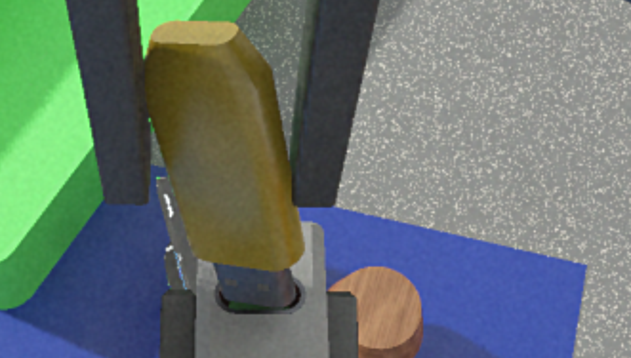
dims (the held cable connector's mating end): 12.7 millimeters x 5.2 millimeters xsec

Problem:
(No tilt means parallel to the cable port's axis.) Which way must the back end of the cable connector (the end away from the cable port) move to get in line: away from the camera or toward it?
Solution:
Toward it
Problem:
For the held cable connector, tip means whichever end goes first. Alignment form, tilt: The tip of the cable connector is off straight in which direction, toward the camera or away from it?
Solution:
The tip is off straight by 14.3° toward the camera.
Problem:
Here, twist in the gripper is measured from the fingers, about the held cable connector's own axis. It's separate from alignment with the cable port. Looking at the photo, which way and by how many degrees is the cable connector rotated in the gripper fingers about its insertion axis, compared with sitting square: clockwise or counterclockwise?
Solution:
clockwise, 23.8°
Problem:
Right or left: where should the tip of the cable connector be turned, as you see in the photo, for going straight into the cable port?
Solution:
left
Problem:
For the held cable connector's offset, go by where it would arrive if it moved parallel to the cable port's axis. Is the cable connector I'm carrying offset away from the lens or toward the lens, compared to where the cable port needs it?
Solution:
It's offset toward the lens.
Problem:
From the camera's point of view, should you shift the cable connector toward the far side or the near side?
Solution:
The far side
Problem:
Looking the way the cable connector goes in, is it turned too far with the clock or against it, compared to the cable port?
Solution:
With it
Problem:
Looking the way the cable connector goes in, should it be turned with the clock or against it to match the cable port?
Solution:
Against it
